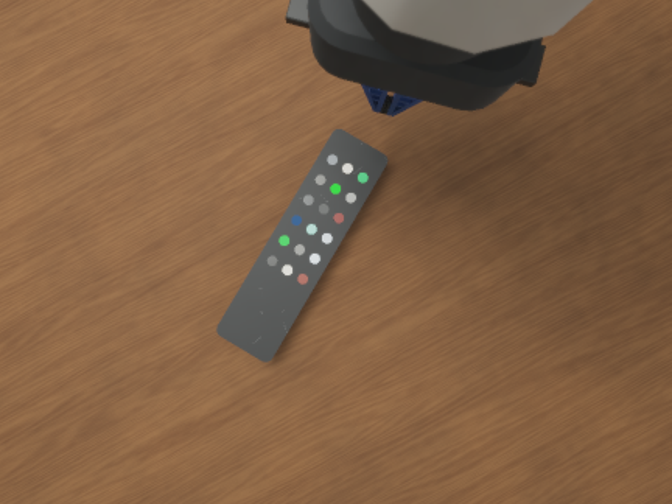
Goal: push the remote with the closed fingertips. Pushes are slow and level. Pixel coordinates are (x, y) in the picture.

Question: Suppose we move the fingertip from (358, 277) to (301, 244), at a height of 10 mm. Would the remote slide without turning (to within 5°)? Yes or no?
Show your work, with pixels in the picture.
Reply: In the picture, it goes mostly left.
The center of mass is at (303, 244).
The push's line passes through the center of mass.
Pushing left, through the center of mass, slides it with almost no turn.
Answer: Yes
